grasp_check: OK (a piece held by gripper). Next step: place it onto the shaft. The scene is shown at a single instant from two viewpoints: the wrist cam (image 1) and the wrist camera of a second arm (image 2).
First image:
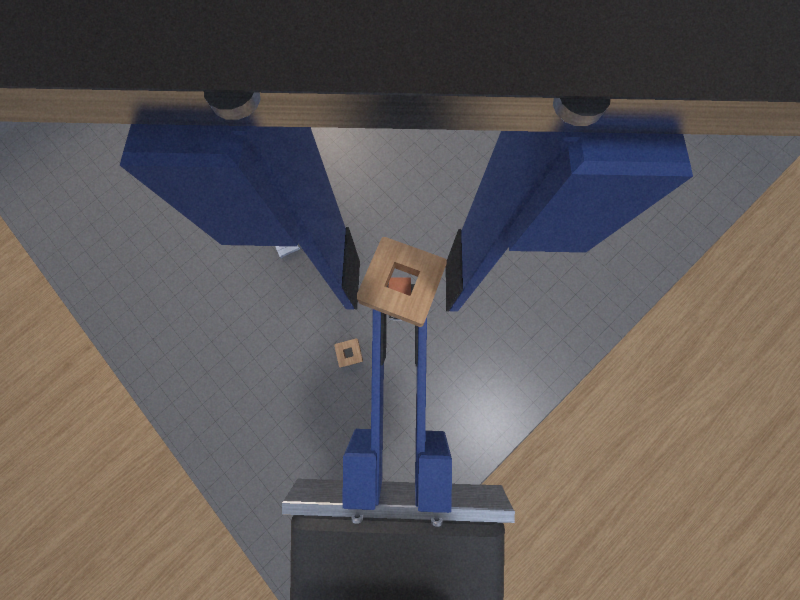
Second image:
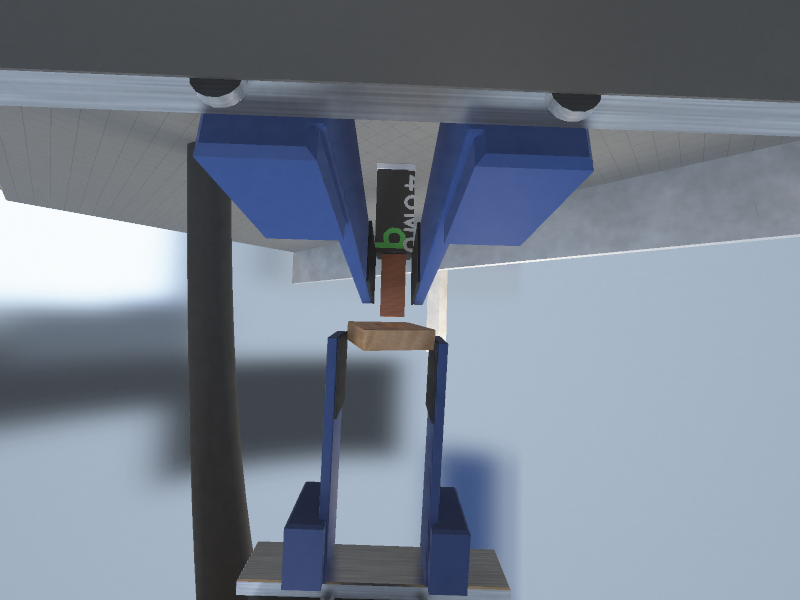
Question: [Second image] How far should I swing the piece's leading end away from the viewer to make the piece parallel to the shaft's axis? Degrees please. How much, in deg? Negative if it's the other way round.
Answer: 5
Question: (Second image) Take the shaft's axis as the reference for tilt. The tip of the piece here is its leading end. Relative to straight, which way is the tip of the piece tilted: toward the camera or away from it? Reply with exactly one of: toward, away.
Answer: toward
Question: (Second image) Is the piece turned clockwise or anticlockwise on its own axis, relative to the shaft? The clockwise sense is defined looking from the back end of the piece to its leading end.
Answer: Clockwise
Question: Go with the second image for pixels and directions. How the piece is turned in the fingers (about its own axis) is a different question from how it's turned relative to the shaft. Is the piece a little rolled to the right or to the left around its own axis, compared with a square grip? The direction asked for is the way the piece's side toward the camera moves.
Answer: Right
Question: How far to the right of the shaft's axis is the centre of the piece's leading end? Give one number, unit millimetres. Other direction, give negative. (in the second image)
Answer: -1.0
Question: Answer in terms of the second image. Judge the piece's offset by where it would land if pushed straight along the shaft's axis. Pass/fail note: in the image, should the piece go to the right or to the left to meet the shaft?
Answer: To the right
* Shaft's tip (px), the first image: [399, 288]
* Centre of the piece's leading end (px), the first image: [402, 284]
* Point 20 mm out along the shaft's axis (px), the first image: [398, 277]
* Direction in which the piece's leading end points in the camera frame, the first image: [0.00, 0.25, 0.97]
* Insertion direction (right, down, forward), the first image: [0.03, 0.16, 0.99]
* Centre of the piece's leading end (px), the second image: [389, 325]
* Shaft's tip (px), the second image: [392, 316]
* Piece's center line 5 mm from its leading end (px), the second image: [388, 337]
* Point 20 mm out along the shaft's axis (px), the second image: [390, 368]
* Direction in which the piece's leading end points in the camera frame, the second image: [0.05, -1.00, -0.02]
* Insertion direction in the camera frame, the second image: [0.02, -1.00, 0.07]
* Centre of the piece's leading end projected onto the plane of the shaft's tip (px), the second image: [389, 316]
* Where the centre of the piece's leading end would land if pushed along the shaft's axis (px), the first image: [402, 286]
